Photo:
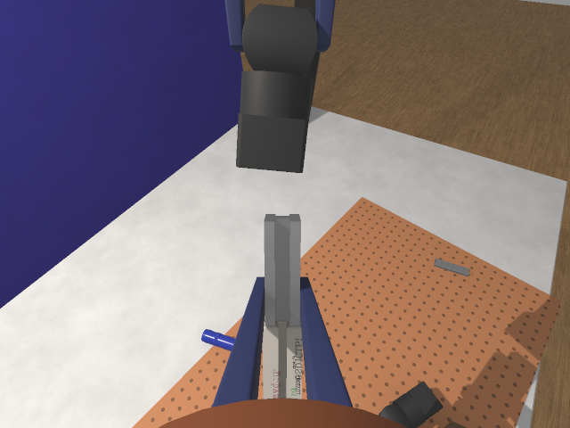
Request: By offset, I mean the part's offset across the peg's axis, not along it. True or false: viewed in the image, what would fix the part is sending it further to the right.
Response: True
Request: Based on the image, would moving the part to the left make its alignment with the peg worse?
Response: Yes
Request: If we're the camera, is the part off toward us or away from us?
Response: toward us
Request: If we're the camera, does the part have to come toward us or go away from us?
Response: away from us
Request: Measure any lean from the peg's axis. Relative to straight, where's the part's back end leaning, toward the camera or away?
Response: It's leaning toward the camera.
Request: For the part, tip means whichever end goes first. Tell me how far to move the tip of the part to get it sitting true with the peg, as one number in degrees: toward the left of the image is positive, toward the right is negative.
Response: -5°
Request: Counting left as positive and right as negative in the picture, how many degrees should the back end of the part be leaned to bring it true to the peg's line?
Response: 5°
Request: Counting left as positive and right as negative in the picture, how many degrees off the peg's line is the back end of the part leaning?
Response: -5°
